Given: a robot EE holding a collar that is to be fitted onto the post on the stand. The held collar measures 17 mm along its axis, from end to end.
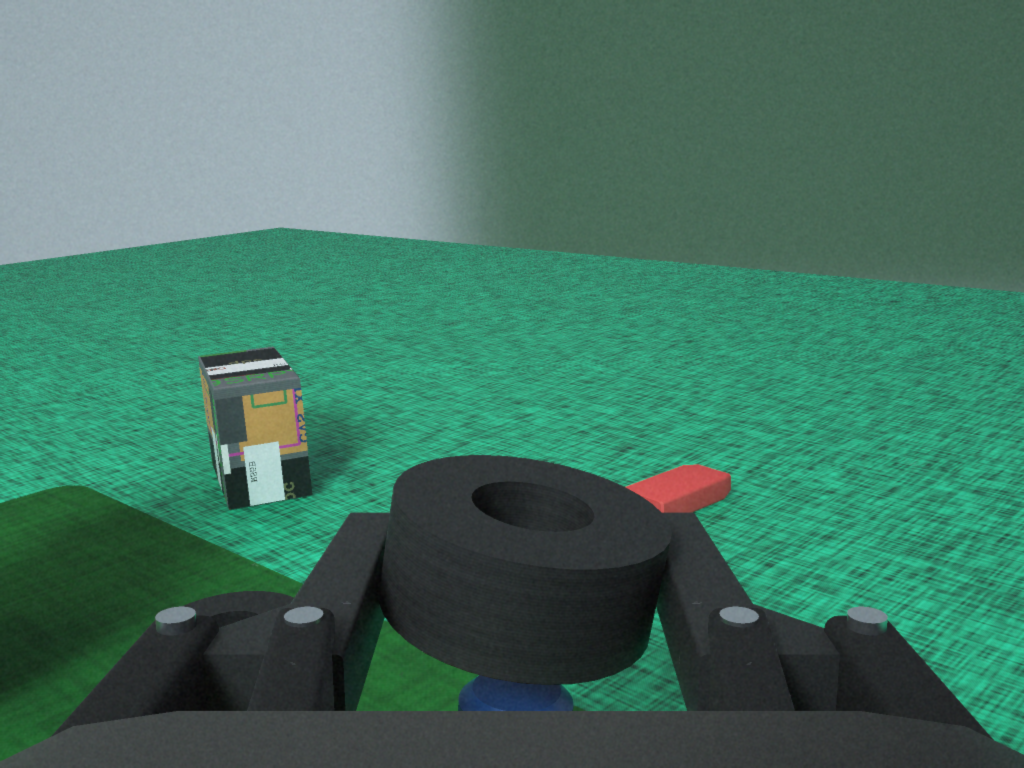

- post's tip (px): [516, 688]
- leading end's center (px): [514, 609]
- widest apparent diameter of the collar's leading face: 274 px
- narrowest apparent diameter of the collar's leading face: 128 px
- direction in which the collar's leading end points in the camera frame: [-0.16, 0.95, 0.25]
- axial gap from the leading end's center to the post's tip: 12.4 mm
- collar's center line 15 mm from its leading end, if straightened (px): [519, 514]

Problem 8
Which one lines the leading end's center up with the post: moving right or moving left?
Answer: right

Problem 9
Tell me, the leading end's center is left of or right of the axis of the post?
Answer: left

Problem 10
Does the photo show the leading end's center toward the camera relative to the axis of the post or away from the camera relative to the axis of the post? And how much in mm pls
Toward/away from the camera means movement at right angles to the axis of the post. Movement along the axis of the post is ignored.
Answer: away, 0.6 mm

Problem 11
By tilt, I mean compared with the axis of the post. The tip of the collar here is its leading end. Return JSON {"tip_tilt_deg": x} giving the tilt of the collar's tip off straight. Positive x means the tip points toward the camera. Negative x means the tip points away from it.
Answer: {"tip_tilt_deg": -2}

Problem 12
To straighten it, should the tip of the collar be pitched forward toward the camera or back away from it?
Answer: The tip should be pitched forward toward the camera.

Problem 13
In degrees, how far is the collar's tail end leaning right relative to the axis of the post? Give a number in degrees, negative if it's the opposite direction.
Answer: 6

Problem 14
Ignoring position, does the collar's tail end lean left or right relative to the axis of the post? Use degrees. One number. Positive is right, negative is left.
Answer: 6
